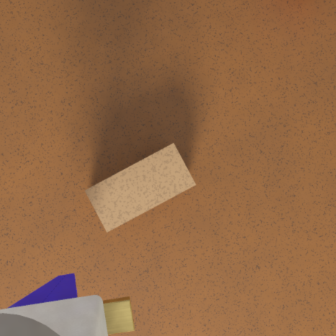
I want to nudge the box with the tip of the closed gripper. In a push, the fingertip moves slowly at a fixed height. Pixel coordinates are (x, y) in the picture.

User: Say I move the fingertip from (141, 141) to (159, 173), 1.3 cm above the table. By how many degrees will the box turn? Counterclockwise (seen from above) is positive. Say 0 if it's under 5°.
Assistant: -27
